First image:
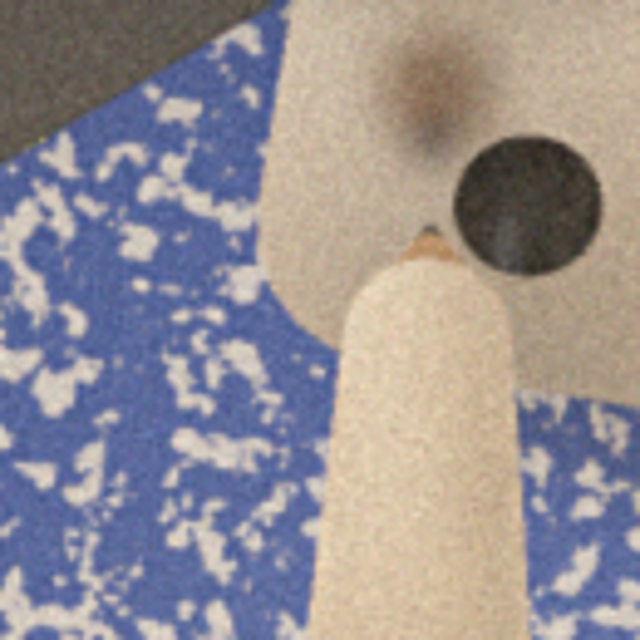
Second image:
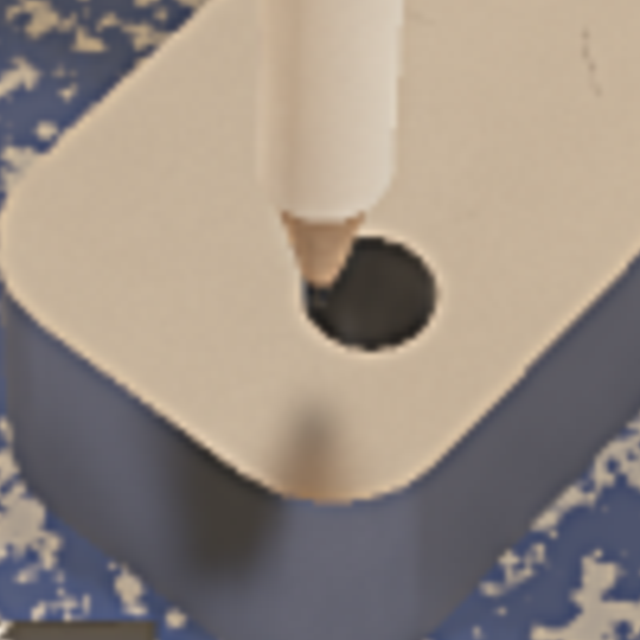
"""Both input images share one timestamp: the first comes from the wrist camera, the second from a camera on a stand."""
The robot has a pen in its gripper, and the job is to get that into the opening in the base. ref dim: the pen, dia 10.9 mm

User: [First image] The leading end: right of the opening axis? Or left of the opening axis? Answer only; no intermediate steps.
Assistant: left

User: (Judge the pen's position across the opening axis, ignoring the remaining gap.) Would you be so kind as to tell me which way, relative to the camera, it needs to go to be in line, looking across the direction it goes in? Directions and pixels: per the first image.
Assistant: Away from the camera

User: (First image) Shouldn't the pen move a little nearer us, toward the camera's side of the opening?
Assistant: No

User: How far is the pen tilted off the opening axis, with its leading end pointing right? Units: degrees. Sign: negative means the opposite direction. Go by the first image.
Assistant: 0.0
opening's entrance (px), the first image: x=528, y=206
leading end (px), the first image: x=430, y=231
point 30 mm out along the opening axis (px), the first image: x=543, y=367
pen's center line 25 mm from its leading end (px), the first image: x=426, y=372
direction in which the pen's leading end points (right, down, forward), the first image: [-0.02, -0.21, 0.98]
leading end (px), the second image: x=318, y=301
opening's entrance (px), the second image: x=369, y=293
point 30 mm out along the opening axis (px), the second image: x=381, y=85
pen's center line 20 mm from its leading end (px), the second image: x=324, y=162
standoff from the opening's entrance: 0.8 cm
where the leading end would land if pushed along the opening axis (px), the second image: x=316, y=352
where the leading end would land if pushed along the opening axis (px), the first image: x=431, y=194

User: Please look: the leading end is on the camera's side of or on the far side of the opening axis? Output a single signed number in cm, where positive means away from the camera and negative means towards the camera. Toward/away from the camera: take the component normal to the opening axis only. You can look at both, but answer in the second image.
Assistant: -0.6

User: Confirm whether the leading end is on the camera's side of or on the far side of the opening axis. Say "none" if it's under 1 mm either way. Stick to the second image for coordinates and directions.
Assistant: camera's side
